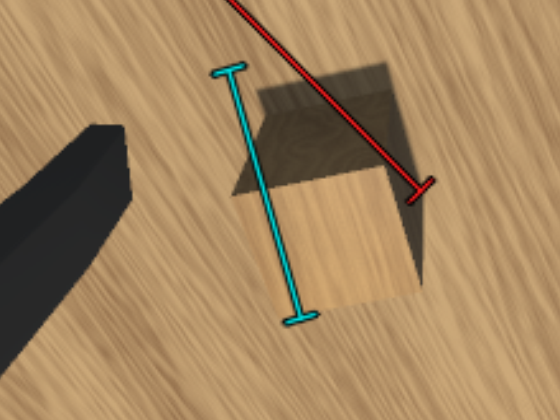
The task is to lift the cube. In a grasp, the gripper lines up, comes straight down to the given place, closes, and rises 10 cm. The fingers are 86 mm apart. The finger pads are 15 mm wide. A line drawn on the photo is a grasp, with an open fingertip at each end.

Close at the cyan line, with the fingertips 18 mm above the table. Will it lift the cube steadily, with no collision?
Yes.
